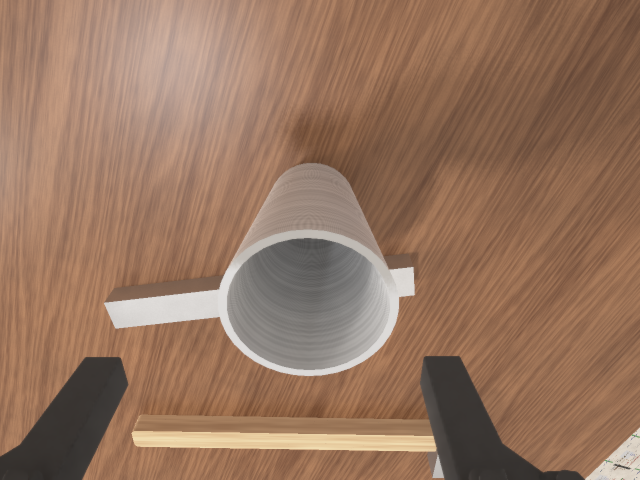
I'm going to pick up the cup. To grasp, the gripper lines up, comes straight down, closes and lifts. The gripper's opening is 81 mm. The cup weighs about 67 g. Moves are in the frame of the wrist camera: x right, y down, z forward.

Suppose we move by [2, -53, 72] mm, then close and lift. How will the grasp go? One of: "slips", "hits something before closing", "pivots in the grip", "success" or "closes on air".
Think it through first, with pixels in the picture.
Open fingertips: [201, 200] and [389, 199]
Their height above the table: 70 mm
Way in: clear.
The fingers overlap it by 35 mm from their tips.
They meet a corner or a slope.
That's too steep for friction to hold.
Answer: slips

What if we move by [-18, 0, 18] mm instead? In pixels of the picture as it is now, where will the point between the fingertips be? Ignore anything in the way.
[222, 354]

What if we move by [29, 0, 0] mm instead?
[381, 371]

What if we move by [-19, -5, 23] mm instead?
[221, 336]
